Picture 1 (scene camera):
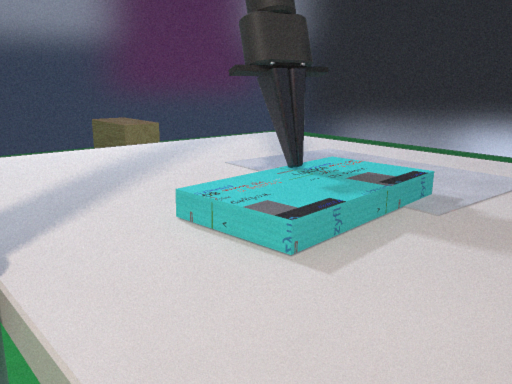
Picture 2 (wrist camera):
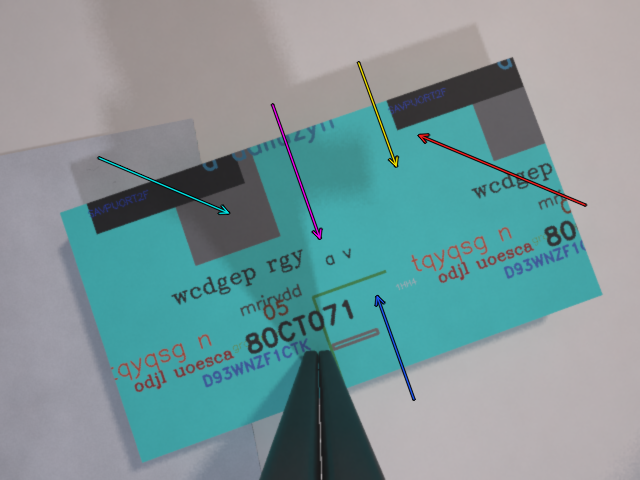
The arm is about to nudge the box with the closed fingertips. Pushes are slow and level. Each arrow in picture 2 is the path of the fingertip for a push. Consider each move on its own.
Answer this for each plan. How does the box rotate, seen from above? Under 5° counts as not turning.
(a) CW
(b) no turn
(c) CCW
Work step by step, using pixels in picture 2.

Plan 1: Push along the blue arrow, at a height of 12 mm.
Center of mass: (331, 254)
Path: (414, 399) to (377, 296)
Looking along the push, its line passes 14 mm right of the center of mass.
Pushing on the right turns it counterclockwise.
Answer: c

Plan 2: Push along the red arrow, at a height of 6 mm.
Center of mass: (331, 254)
Path: (585, 205) to (419, 135)
Looking along the push, its line passes 72 mm right of the center of mass.
Pushing on the right turns it counterclockwise.
Answer: c
